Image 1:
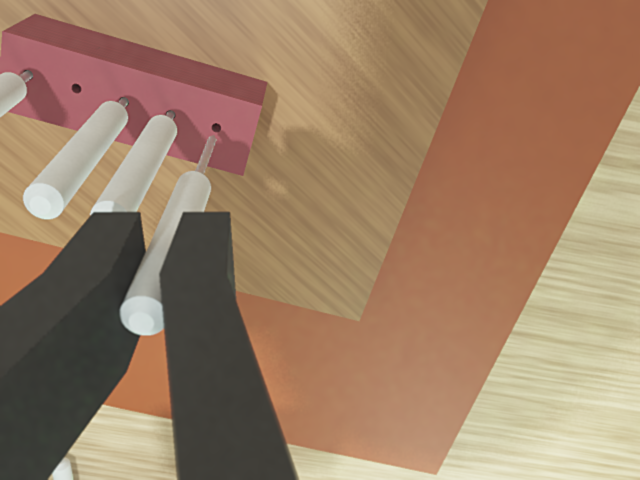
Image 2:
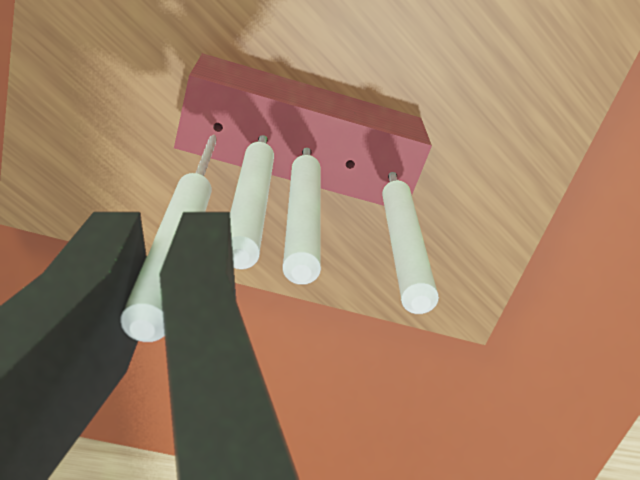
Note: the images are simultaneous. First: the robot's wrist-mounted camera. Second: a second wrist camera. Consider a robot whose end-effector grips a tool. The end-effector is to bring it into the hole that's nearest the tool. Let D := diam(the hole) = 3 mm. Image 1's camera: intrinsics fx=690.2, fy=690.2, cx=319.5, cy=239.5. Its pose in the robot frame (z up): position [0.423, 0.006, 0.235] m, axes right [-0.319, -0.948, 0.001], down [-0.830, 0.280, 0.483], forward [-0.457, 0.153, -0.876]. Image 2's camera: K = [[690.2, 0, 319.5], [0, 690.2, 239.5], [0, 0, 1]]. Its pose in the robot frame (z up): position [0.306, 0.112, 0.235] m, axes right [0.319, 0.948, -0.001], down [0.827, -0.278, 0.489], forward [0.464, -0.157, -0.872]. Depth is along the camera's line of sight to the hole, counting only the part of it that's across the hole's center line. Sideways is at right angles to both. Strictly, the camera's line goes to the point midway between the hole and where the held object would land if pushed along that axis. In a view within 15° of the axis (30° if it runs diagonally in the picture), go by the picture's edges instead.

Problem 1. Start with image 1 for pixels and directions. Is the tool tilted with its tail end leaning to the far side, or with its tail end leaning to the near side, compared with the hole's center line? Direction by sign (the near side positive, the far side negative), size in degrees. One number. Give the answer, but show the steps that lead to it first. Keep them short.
If it were straight, the tool would be seen about 22° from end-on
It's seen about 22° from end-on
Its tail end leans 22 - 22 = 0°
=> 0
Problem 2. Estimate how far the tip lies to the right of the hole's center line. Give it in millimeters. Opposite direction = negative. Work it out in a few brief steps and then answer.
Tip at [213, 135], hole at [216, 127]
Gap along the axis ≈ 6.6 mm
Pushed straight in, it lands at [216, 127]
Its miss has a component of 0.4 px right
Scale that way ≈ 3.36 px/mm
Offset = 0.4 / 3.36 = 0.1 mm
=> +0.1
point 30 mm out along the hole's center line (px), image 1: [201, 166]
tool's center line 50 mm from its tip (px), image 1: [185, 209]
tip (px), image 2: [214, 135]
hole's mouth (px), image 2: [217, 127]
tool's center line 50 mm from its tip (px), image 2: [185, 212]
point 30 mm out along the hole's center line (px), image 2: [203, 166]
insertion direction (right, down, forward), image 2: [0.00, -0.49, 0.87]
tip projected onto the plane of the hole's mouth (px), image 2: [217, 127]
